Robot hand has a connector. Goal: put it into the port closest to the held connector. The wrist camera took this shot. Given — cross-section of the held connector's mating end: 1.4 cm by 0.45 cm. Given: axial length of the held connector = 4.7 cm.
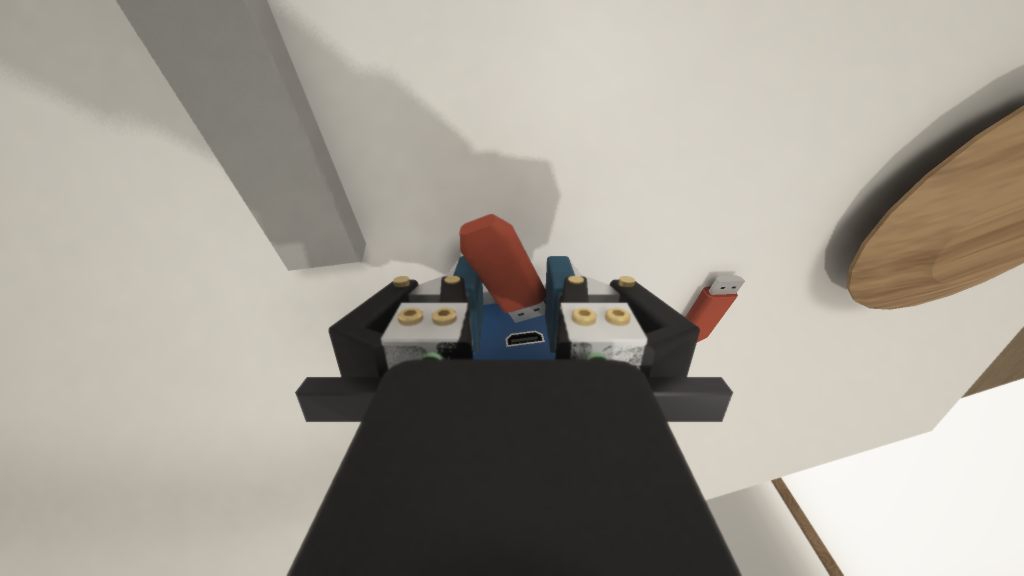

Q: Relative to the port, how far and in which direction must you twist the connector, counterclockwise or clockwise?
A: Twist it 6° counterclockwise.
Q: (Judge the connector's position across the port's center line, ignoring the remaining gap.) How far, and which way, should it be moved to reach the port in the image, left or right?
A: 2.8 mm left
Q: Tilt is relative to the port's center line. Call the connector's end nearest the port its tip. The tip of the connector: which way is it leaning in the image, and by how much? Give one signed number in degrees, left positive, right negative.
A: -21°
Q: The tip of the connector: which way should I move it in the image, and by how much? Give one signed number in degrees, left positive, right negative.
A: 21°
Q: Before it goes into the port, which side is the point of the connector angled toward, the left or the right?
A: It's angled toward the right.
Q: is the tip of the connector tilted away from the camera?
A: yes
